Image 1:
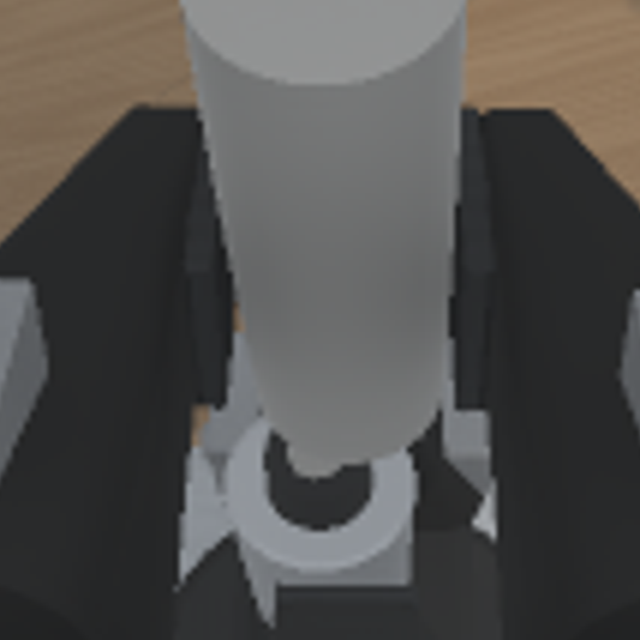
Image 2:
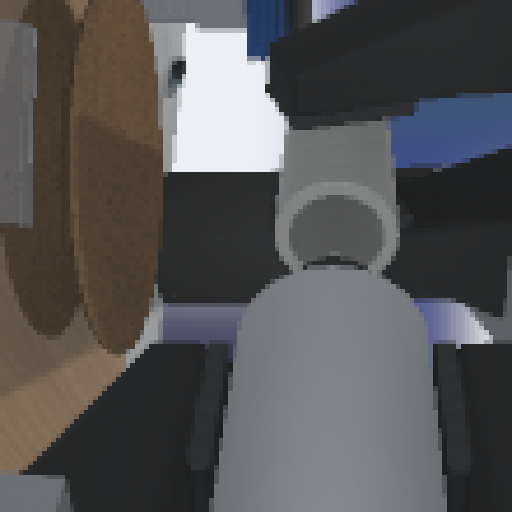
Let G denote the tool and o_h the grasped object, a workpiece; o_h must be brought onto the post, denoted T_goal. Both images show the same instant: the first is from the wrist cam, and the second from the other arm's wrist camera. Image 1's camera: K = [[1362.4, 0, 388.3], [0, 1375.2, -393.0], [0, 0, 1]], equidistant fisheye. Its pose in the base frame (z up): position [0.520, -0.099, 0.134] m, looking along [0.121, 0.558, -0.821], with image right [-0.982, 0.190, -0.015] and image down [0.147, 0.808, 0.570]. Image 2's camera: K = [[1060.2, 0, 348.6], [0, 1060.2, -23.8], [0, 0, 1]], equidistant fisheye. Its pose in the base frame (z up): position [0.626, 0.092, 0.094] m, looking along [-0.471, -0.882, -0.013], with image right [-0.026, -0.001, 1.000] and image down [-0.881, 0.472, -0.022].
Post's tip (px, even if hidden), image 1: [313, 431]
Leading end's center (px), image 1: [350, 381]
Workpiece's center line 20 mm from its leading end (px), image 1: [341, 262]
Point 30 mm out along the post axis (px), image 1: [297, 272]
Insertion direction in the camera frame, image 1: [-0.01, 0.82, 0.57]
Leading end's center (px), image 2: [336, 236]
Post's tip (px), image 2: [334, 266]
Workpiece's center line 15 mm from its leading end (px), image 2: [337, 175]
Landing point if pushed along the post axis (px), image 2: [335, 291]
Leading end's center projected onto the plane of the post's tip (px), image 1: [352, 432]

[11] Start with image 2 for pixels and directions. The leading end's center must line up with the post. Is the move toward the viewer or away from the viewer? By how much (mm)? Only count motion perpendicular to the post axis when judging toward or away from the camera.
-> 3.3 mm toward

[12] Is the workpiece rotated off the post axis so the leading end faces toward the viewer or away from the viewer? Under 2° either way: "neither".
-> neither

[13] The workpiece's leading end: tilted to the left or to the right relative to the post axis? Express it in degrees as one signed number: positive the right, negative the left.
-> 0
